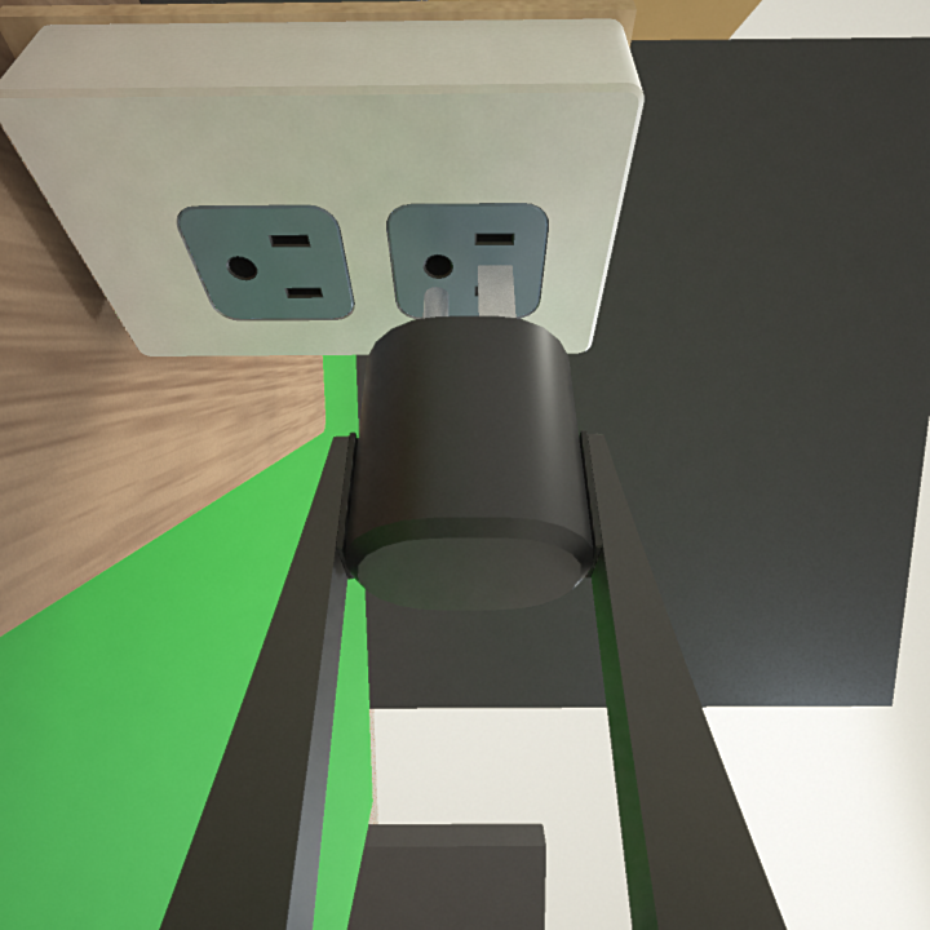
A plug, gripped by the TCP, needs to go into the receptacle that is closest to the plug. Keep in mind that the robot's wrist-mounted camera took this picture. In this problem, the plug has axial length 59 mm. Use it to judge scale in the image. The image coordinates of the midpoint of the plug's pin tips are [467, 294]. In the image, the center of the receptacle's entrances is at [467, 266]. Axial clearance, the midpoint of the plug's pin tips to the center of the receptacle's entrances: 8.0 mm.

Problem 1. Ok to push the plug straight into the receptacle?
Yes. It's lined up and straight, so push it straight in.
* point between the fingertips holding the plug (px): [468, 450]
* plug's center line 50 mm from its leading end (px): [468, 524]
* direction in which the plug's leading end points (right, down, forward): [0.00, -0.83, 0.56]
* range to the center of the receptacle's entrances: 13.4 cm
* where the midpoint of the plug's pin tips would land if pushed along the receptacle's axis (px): [467, 267]
